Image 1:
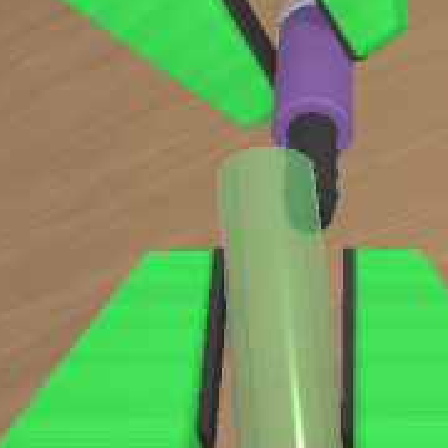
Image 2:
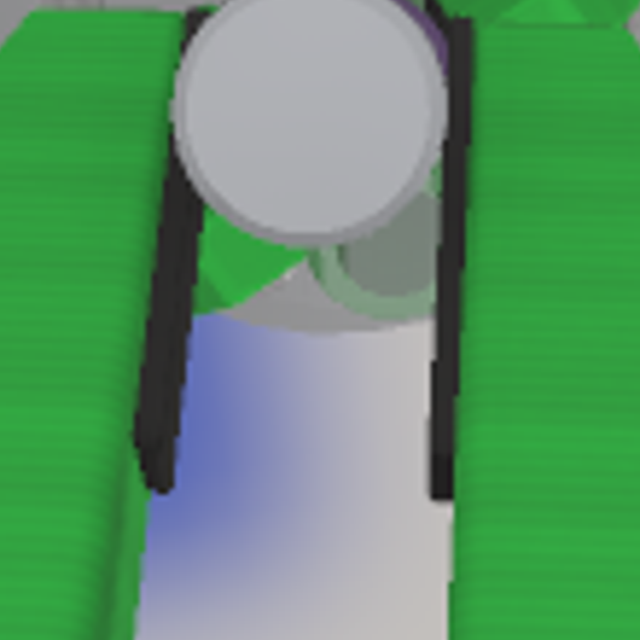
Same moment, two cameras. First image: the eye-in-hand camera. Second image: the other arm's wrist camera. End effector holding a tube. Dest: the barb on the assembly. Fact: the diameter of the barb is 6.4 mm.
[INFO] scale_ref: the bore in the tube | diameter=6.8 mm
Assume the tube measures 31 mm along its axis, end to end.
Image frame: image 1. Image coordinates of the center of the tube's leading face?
[265, 170]
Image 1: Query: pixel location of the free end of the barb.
[309, 217]
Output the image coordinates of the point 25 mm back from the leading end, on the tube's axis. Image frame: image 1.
[287, 398]
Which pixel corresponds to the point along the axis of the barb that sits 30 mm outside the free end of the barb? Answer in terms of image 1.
[302, 436]
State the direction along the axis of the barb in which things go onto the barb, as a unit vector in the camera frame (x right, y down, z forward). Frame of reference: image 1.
[0.00, -0.69, 0.73]
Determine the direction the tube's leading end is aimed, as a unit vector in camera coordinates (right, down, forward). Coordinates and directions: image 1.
[-0.12, -0.90, 0.42]
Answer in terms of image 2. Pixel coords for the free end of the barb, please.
[371, 77]
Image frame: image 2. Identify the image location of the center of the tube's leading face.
[396, 242]
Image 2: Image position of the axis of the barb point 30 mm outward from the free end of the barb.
[398, 62]
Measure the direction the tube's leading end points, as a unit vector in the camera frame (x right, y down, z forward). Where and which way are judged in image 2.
[0.10, 0.36, -0.93]
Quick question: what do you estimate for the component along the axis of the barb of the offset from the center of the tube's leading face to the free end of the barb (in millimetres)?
1.9 mm
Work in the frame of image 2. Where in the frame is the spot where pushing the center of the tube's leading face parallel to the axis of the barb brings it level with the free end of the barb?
[394, 246]
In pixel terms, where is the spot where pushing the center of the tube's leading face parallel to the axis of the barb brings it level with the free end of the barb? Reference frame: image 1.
[266, 158]
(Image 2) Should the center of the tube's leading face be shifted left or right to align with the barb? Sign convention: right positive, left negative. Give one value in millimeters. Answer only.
-1.3
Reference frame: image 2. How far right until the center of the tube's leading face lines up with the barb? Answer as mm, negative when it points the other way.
-1.3
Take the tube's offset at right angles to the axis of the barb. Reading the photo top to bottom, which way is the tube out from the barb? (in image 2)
Toward the bottom
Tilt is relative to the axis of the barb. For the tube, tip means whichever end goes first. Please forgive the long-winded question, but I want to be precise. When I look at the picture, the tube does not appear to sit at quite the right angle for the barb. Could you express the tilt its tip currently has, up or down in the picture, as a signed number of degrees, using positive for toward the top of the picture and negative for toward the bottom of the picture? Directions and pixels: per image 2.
-21°
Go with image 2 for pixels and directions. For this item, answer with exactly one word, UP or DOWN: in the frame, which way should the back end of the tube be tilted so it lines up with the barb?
DOWN
